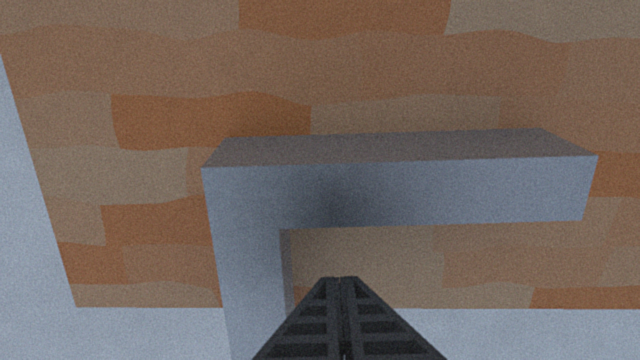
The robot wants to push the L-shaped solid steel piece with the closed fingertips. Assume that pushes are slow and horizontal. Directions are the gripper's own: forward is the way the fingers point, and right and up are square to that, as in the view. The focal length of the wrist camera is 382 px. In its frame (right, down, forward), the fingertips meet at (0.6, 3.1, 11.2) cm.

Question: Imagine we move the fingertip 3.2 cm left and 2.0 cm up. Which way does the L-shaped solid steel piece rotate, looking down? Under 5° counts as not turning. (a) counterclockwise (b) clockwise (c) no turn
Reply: b
